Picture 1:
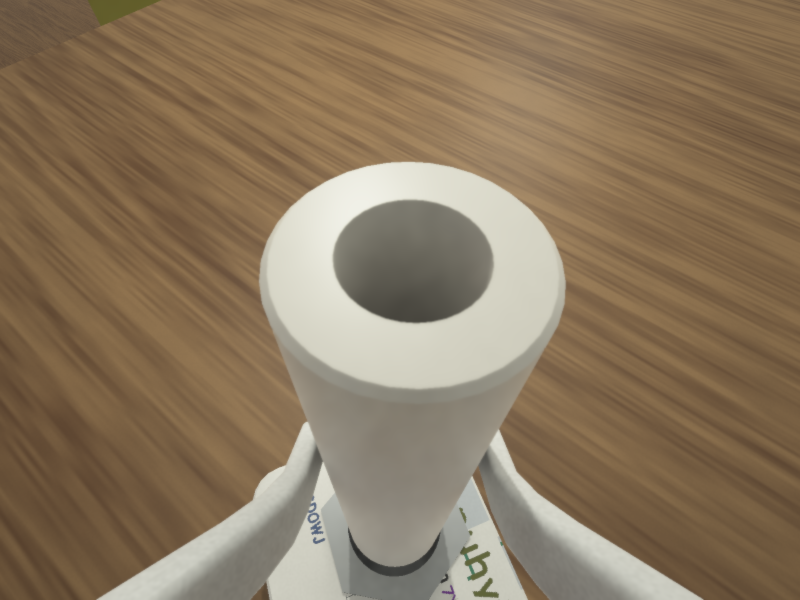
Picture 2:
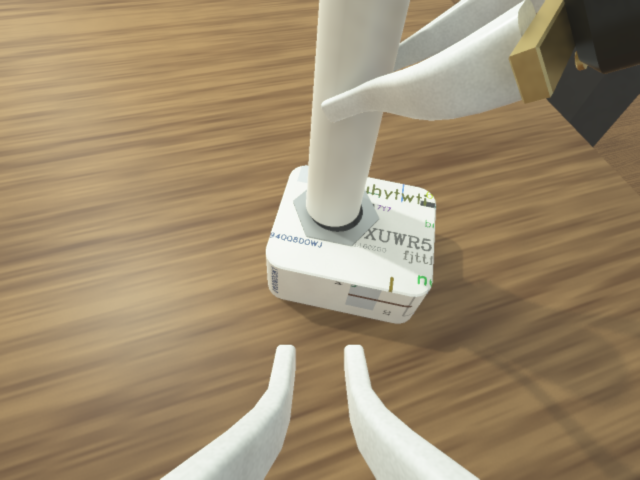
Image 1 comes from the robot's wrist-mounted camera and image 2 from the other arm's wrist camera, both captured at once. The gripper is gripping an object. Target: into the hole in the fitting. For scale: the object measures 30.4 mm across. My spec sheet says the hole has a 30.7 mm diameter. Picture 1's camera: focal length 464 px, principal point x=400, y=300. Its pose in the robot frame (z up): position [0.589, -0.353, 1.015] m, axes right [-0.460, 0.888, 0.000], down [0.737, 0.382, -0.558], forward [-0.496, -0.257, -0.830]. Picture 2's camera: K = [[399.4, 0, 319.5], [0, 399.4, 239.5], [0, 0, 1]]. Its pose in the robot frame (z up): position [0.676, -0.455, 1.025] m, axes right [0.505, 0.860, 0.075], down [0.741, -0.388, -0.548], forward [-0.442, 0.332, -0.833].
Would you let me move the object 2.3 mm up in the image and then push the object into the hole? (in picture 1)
No. That move goes the wrong way. Shift the object 2.3 mm down in the image. Then slide it straight in.
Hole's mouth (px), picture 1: x=394, y=522
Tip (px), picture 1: x=394, y=513
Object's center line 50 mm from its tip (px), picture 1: x=397, y=472
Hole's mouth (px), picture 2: x=336, y=209
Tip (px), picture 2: x=333, y=204
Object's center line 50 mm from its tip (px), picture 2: x=343, y=134
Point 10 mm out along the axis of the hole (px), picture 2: x=338, y=198
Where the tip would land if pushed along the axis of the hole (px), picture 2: x=332, y=207
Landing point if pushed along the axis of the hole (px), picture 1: x=394, y=514
